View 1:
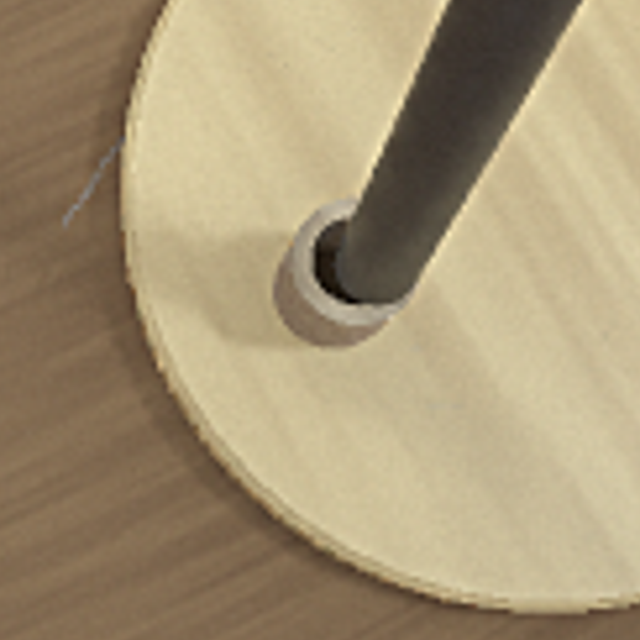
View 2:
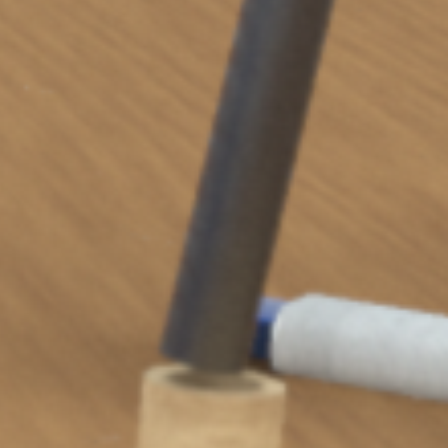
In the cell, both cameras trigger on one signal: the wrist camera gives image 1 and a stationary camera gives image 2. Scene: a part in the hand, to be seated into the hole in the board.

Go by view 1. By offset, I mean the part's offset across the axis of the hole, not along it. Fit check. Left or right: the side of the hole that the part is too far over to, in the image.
Right
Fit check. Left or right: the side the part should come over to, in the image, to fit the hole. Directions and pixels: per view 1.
Left
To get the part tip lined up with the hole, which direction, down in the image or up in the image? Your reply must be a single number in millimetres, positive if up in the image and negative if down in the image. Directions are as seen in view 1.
+0.9
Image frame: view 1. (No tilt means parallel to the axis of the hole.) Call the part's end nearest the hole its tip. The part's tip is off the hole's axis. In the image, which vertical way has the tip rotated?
Down
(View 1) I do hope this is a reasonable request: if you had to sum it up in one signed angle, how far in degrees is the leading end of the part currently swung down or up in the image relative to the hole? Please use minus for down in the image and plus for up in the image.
-9°
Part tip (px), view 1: [376, 266]
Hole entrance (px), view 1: [357, 260]
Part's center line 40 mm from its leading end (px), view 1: [478, 70]
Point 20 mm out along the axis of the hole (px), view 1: [394, 213]
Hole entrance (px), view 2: [214, 381]
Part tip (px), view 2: [202, 359]
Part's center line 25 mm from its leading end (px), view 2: [272, 68]
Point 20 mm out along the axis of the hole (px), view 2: [237, 142]
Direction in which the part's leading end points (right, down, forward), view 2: [-0.22, 0.97, 0.13]
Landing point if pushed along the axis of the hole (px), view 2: [199, 382]
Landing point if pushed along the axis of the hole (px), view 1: [373, 270]
